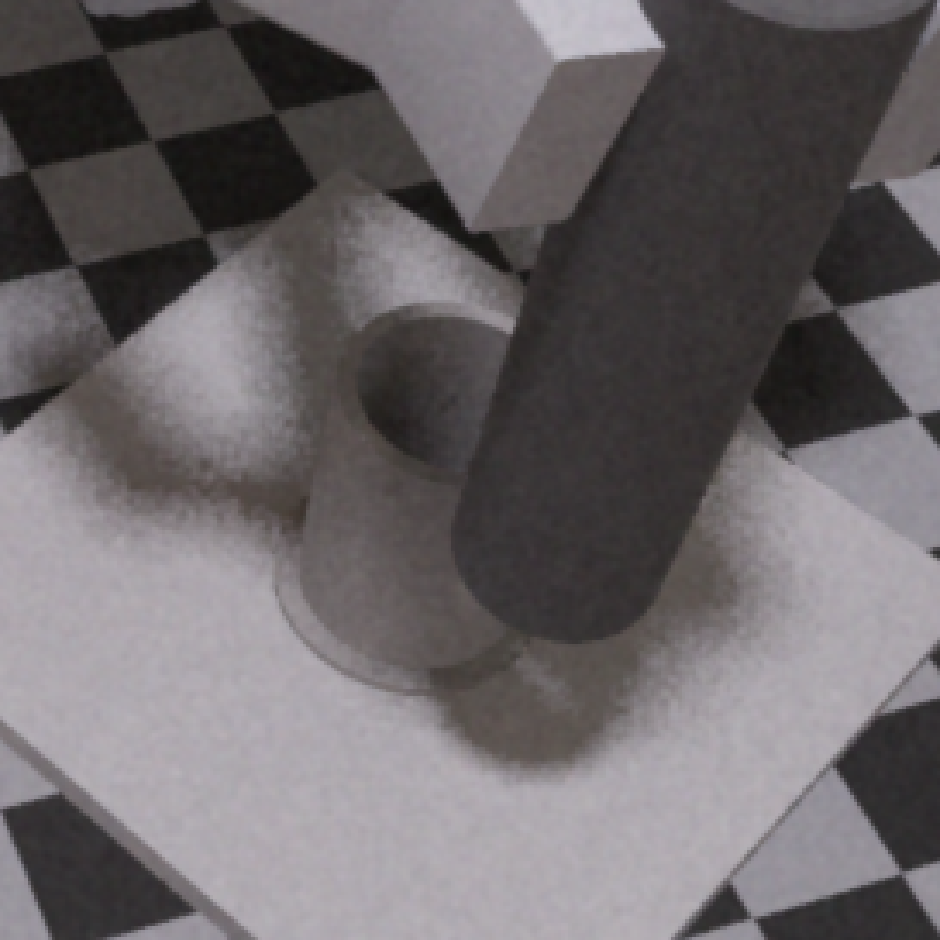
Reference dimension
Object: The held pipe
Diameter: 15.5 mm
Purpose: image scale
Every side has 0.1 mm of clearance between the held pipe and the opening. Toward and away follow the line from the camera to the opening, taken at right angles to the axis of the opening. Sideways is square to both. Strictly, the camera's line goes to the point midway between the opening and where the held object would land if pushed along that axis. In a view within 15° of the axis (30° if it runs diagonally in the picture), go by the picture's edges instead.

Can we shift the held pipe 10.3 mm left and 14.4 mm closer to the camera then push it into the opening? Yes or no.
No. That move goes the wrong way. Tilt the held pipe's upper end 7° farther from the camera, pivoting on its tip. Move the held pipe 10.3 mm left and 14.4 mm farther from the camera. Then slide it straight in.
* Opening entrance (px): [457, 391]
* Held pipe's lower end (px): [557, 547]
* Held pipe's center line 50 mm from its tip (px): [719, 135]
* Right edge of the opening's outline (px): [556, 421]
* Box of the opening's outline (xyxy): [356, 316, 558, 471]
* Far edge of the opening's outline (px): [480, 321]
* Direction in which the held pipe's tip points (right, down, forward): [0.04, 0.58, 0.81]
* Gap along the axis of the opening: 3.2 mm
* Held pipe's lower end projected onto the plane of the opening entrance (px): [548, 573]
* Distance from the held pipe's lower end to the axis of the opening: 17.7 mm
